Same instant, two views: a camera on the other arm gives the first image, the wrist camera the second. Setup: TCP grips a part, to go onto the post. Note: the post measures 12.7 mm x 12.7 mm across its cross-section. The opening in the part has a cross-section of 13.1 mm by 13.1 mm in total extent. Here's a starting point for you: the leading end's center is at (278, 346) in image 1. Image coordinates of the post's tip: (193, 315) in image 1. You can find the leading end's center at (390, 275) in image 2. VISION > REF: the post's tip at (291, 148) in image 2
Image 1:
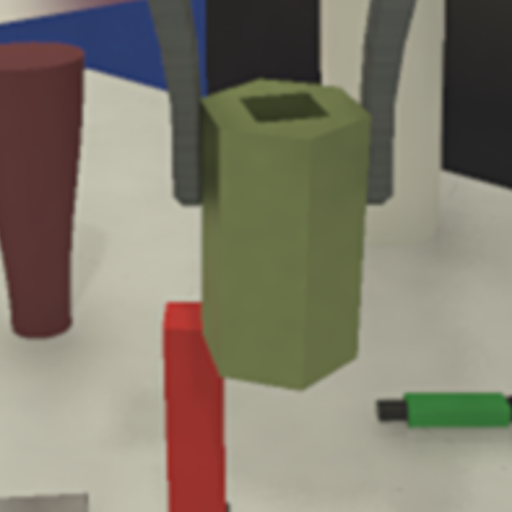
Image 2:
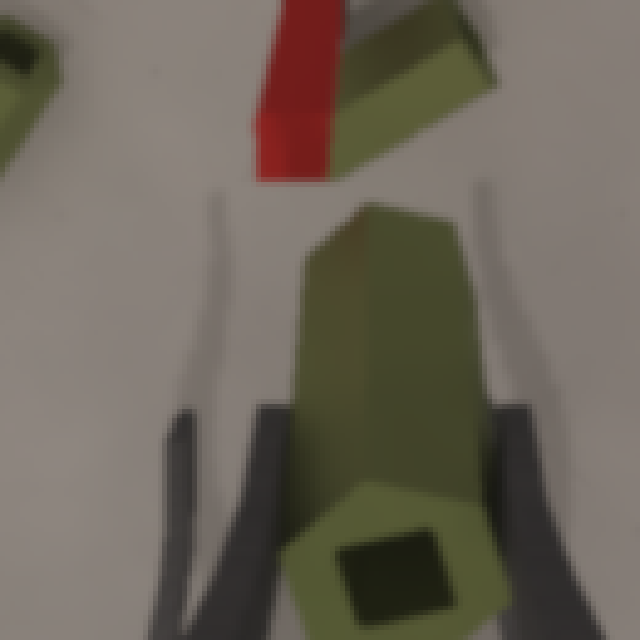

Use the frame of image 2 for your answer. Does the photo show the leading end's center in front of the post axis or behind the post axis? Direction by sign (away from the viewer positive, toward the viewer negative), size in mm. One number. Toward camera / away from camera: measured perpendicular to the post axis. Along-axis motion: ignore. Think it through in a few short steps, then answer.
Image 2: leading end at (390, 275), post at (291, 148)
Image 1: leading end at (278, 346), post at (193, 315)
Let g be the gap along the axis, d the offset away from image 2's camera, and s the offset to the right in image 2
s ≈ 18.8 mm
In image 2 it looks 17.2 mm out along the axis: 0.54 g + 0.84 d - 0.07 s = 17.2
In image 1 it looks -6.3 mm out along the axis: 0.89 g - 0.45 d - 0.06 s = -6.3
Solving: g = 4.0 mm, d = 19.5 mm
=> 19.5
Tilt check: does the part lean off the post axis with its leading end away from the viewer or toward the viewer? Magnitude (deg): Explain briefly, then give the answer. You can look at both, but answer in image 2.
If it were straight, the part would be seen about 38° from end-on
It's seen about 42° from end-on
Its back end leans 42 - 38 = 4° away from the viewer, so its leading end points toward the viewer
=> toward, 4°
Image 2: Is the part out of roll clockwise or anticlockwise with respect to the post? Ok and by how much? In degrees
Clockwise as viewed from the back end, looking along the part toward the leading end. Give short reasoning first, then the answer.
Across its leading end, its midline runs from (316, 293) to (465, 257)
Matched to the post, that would run from (313, 276) to (467, 274)
So it's rolled about 15° anticlockwise
=> anticlockwise, 15°
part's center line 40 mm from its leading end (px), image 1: (282, 155)
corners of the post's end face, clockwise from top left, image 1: (166, 301), (223, 301), (222, 329), (161, 329)
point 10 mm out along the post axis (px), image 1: (192, 272)
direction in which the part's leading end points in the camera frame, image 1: [0.01, 0.93, 0.38]
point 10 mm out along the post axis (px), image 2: (285, 184)
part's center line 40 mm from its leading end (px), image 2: (394, 506)
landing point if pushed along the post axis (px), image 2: (390, 258)
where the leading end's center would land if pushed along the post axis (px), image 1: (278, 365)
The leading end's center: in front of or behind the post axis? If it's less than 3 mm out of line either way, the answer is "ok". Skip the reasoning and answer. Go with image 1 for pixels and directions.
in front
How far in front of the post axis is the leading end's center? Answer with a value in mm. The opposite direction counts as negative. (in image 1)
21.0
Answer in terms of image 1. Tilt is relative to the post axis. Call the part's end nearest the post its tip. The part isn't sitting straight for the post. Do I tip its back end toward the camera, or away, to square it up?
Away
